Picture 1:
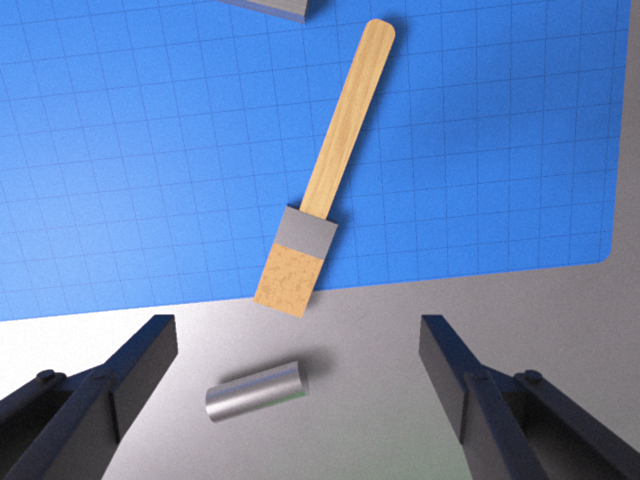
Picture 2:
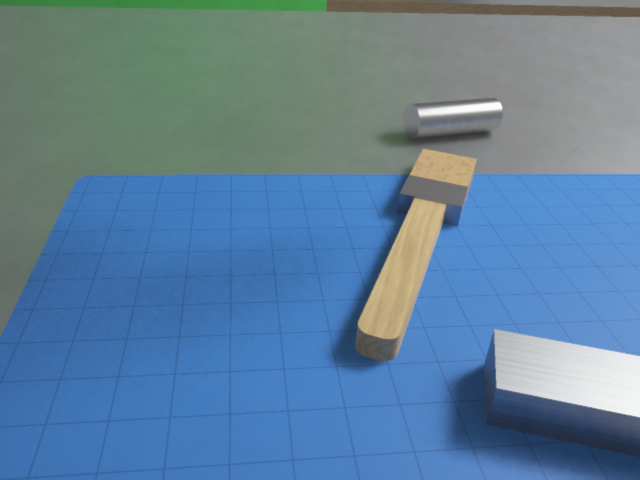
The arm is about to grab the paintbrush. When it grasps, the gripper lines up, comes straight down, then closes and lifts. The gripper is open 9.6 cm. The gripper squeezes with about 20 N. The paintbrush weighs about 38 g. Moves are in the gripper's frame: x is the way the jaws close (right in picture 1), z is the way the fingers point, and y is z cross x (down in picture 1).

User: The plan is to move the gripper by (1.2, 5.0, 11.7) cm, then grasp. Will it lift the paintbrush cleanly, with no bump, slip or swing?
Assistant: No

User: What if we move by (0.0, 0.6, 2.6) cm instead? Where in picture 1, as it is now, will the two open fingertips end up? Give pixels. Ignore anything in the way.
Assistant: (197, 320) and (405, 320)
